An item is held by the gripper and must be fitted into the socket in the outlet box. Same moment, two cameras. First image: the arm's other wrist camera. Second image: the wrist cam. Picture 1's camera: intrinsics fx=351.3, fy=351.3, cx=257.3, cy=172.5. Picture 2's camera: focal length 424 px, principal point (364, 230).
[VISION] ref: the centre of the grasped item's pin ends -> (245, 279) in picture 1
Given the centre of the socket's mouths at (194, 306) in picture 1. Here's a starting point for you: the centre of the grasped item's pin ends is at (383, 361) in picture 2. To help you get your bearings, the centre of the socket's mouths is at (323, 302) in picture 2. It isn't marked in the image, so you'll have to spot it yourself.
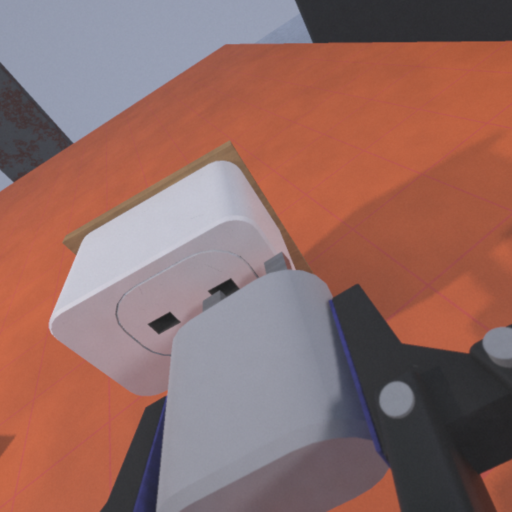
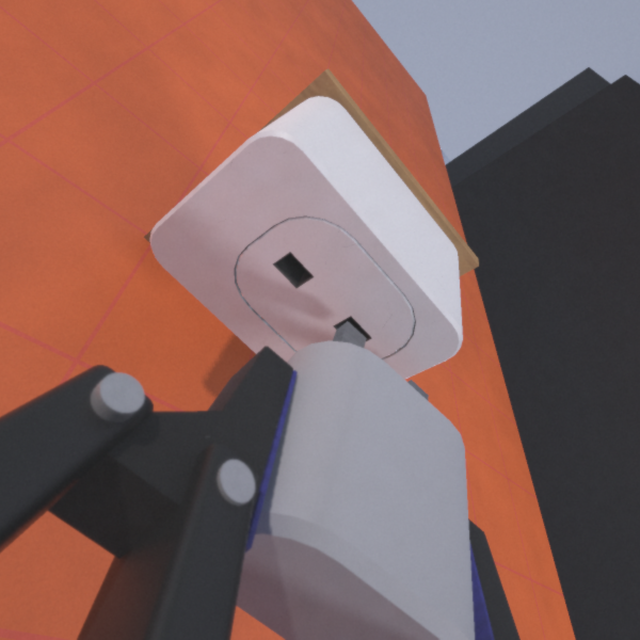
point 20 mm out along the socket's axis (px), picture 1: (196, 365)
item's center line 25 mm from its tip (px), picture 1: (256, 355)
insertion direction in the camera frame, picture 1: [-0.19, -0.44, 0.88]
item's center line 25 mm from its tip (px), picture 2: (367, 451)
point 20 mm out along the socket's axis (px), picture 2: (299, 362)
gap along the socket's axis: 4 mm
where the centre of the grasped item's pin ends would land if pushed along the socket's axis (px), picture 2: (385, 349)
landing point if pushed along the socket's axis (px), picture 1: (243, 269)

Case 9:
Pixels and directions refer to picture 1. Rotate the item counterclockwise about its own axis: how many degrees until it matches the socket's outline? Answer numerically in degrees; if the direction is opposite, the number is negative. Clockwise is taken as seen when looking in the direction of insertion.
-6

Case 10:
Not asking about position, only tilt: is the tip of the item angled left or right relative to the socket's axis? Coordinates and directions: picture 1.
right

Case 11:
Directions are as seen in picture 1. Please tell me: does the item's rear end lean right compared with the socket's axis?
no

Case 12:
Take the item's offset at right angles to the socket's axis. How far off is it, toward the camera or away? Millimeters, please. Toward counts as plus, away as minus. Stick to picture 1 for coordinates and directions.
+12 mm

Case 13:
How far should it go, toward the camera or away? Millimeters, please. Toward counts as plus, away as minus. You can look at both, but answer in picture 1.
-12 mm

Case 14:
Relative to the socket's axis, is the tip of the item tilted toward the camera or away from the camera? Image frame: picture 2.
away

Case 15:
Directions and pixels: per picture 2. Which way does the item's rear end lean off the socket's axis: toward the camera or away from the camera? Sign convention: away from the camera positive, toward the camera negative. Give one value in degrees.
-3

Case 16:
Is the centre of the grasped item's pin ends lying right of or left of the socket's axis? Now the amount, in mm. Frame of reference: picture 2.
18 mm right

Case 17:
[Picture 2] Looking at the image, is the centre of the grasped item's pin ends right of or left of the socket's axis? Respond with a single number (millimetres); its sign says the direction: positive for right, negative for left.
18
